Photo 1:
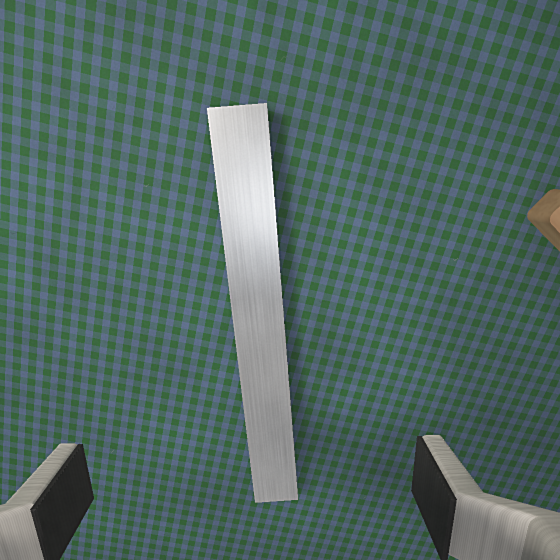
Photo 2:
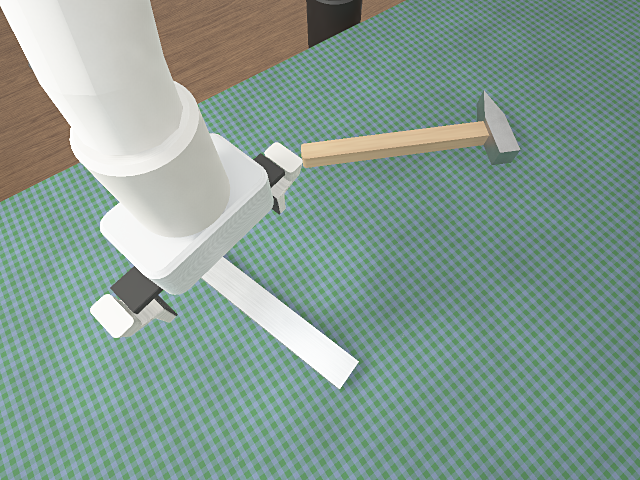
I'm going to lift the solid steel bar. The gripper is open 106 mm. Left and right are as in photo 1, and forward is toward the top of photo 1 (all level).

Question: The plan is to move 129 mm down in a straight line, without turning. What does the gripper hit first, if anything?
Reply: The table
